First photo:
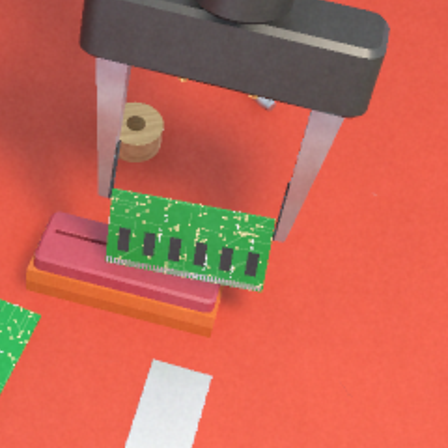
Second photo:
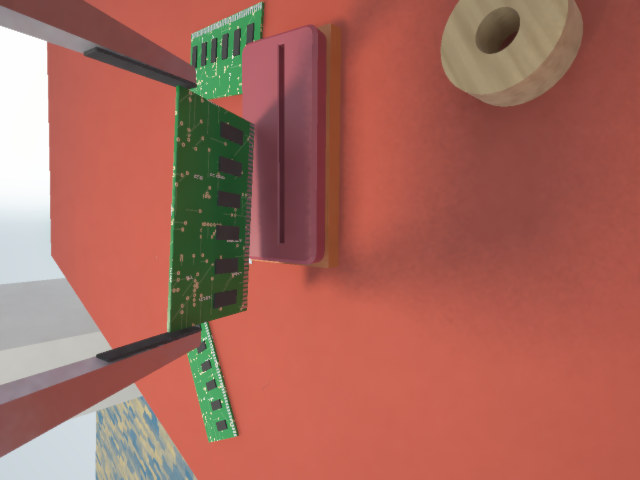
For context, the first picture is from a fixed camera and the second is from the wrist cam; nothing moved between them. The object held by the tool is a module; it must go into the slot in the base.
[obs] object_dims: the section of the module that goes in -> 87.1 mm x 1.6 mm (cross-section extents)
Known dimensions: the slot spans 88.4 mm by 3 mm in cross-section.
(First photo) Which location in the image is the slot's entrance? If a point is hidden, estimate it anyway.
(130, 249)

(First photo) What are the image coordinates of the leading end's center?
(183, 276)

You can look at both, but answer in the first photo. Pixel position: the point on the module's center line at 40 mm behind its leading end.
(191, 214)

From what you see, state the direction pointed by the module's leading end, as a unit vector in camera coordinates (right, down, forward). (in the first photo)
[-0.08, 0.80, 0.59]

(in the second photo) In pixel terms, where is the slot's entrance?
(281, 145)

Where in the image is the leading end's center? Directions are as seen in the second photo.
(249, 217)

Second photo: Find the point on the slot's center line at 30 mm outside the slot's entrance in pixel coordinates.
(232, 133)

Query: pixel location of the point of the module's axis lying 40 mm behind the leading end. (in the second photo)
(186, 210)

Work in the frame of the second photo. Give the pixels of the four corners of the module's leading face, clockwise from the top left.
(251, 129), (254, 129), (247, 305), (244, 305)

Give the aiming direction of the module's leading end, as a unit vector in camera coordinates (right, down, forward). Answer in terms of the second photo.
[0.40, 0.01, 0.92]

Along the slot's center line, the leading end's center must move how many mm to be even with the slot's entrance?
4.4 mm

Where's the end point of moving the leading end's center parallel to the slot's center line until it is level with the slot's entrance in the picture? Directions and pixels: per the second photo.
(255, 217)

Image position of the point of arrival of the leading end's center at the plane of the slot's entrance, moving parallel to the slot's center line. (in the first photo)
(182, 282)

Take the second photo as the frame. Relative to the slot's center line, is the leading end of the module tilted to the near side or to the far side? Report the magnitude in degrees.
Far side, 7°

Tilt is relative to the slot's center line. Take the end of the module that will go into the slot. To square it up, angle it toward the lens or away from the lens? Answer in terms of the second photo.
Toward the lens

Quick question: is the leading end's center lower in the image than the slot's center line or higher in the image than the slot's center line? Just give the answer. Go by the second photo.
Lower

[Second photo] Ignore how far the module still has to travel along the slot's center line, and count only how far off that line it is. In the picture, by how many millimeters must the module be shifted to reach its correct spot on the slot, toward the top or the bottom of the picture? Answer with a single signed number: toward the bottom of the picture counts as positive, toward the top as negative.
-34.1 mm

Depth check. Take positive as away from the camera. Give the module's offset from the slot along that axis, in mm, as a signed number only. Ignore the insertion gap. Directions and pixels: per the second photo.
+11.1

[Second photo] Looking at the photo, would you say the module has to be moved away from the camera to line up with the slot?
No

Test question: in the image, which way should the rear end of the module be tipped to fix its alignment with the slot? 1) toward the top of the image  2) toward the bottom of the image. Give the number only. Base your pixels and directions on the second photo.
2

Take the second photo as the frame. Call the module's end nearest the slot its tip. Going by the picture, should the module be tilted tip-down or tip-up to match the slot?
tip-up
